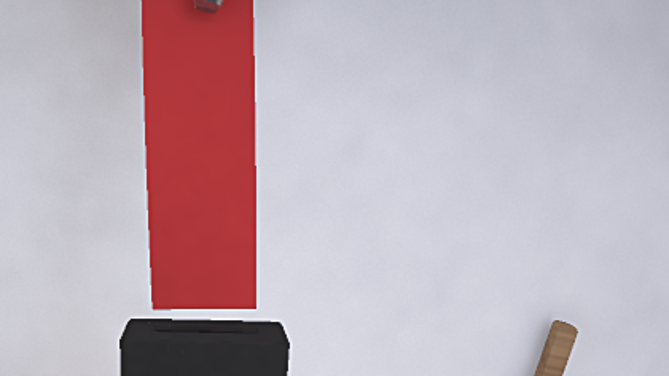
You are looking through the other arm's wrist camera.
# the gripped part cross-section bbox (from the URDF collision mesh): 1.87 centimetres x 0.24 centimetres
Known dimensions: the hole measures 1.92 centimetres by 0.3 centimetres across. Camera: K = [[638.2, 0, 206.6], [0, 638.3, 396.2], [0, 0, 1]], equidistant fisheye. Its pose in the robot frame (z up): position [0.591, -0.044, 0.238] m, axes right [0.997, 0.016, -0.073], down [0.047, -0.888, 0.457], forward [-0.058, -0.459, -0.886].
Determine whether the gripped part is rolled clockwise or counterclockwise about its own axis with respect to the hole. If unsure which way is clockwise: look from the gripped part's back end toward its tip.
clockwise
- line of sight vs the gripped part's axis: 76 degrees
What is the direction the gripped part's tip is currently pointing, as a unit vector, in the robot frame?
[0.04, -1.00, 0.08]
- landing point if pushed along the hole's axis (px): (203, 340)
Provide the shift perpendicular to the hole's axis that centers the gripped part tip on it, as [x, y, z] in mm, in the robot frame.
[-0.3, -0.6, -7.1]
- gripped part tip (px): (204, 307)
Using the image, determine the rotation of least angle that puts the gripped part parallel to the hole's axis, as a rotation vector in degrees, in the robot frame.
[-1, 0, -2]
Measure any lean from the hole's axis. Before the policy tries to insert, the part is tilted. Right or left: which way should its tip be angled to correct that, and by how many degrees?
Left, 2 degrees
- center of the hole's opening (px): (205, 329)
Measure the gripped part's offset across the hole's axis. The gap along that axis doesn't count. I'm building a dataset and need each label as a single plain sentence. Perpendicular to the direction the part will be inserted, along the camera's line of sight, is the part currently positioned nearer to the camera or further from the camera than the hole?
It is positioned nearer to the camera.
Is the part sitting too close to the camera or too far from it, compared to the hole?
Too close
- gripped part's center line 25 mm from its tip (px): (201, 167)
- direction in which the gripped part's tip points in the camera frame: [0.02, 0.92, 0.38]
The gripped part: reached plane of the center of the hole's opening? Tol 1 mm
no
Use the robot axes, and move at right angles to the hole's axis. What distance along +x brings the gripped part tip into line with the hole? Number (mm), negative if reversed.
-0.3
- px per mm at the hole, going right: 5.2
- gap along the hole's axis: 6.1 mm
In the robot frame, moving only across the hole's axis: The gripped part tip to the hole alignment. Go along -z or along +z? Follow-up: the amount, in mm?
7.1 mm -z
